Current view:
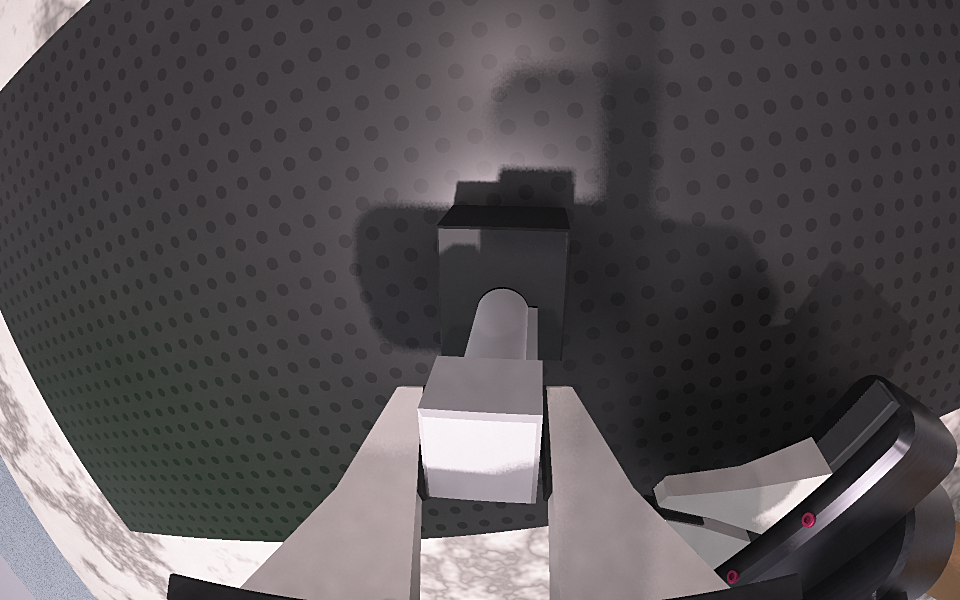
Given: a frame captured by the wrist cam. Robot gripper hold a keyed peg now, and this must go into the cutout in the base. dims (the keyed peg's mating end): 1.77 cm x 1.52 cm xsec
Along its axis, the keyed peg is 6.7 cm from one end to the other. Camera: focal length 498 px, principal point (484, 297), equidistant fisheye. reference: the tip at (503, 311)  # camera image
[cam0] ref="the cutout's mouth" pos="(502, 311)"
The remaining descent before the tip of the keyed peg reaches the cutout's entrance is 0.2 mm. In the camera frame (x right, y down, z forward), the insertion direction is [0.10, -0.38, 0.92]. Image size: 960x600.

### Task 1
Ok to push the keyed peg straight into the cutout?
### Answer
Yes. It's lined up and straight, so guide it straight in.
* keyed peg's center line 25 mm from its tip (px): (496, 352)
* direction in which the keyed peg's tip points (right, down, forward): [0.10, -0.38, 0.92]
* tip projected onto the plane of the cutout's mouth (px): (503, 311)
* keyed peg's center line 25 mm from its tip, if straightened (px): (496, 351)
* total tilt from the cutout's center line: 0°
